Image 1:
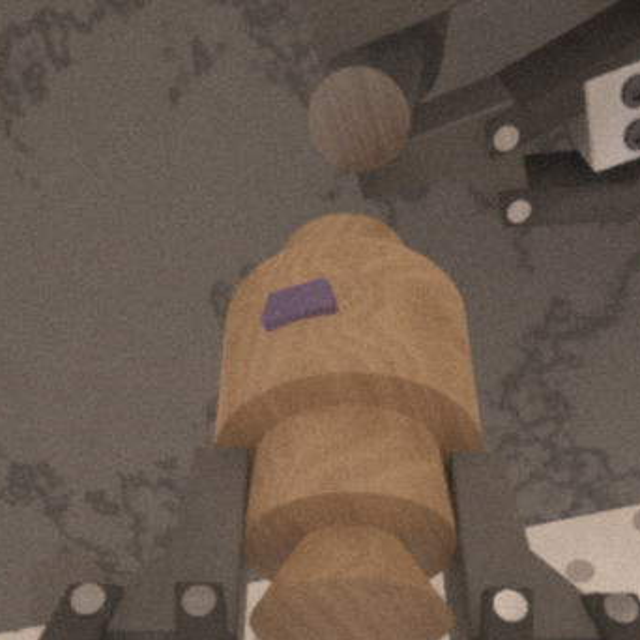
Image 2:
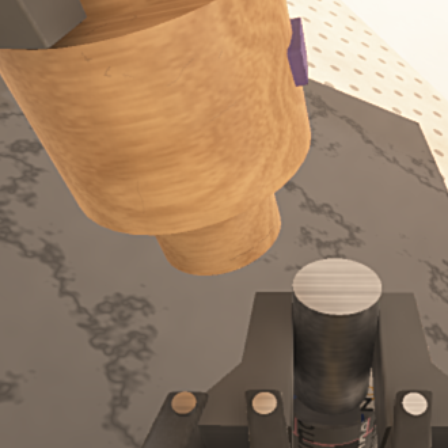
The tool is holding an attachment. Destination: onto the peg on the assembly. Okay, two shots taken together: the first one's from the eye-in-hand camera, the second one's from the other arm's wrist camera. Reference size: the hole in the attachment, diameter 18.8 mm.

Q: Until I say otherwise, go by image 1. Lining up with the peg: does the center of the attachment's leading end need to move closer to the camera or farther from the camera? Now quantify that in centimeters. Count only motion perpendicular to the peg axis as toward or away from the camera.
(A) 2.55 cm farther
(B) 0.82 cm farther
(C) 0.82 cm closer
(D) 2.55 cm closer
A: D

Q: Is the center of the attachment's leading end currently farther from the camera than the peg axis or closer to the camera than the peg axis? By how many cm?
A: farther, 2.55 cm

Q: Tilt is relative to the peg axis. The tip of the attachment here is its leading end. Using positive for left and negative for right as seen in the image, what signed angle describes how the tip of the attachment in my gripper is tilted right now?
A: 11°

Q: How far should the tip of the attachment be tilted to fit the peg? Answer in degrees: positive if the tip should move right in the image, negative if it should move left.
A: +11°

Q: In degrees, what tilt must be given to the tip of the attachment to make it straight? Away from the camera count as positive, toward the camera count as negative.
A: +5°

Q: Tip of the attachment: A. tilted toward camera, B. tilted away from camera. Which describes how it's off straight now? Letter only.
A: A
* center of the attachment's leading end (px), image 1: [343, 266]
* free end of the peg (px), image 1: [358, 121]
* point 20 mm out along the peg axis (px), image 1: [341, 175]
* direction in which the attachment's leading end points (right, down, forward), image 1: [0.01, -0.84, 0.54]
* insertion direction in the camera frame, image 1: [0.18, -0.75, 0.64]
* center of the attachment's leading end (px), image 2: [221, 233]
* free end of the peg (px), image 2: [337, 285]
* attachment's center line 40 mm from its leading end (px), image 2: [147, 34]
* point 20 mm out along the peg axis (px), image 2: [342, 197]
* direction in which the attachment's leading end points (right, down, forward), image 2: [0.17, 0.62, 0.77]
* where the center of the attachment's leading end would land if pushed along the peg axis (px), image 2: [224, 255]
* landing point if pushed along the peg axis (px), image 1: [347, 251]
